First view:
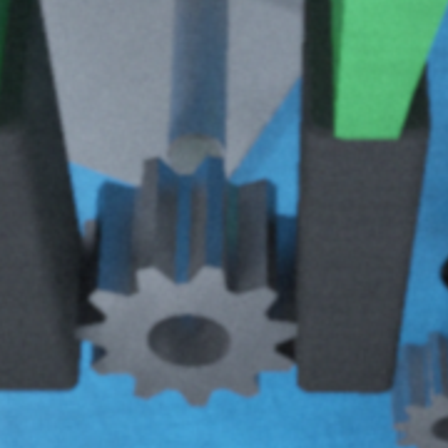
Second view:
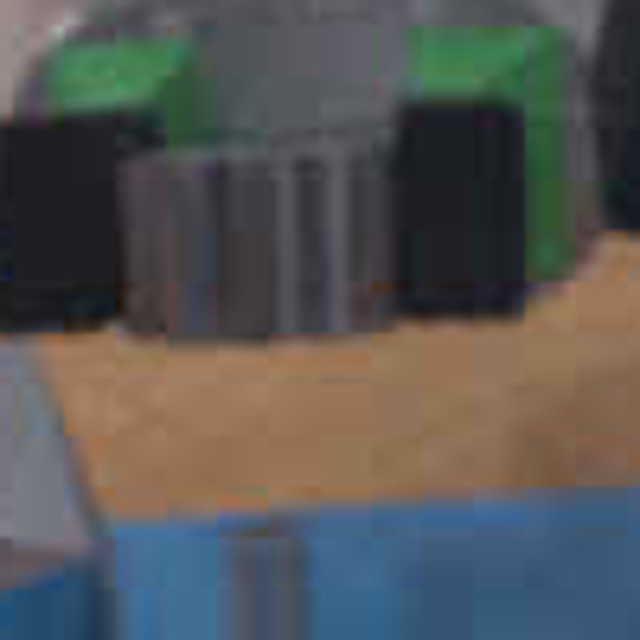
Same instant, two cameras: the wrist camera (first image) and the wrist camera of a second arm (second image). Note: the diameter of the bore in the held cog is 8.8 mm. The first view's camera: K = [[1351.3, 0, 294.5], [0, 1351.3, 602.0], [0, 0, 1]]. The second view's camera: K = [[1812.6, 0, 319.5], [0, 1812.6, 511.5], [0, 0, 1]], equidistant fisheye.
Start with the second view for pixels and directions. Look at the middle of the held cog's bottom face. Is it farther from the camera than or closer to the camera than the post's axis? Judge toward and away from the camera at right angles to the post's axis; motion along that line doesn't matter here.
farther
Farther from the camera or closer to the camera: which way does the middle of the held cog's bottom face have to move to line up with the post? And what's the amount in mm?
closer, 4.5 mm
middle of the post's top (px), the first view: x=196, y=158
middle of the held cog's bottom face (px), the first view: x=192, y=234
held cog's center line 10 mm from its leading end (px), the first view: x=190, y=307
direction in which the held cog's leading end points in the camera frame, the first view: [-0.01, -0.89, 0.45]
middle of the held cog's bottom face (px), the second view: x=262, y=328
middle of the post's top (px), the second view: x=264, y=528
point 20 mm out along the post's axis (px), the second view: x=254, y=281
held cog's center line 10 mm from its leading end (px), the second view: x=257, y=206
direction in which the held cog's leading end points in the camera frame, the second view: [0.03, 0.97, 0.23]
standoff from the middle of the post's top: 15.6 mm
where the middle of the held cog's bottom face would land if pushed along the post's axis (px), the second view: x=269, y=514
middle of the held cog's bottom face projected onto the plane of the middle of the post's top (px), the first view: x=196, y=128
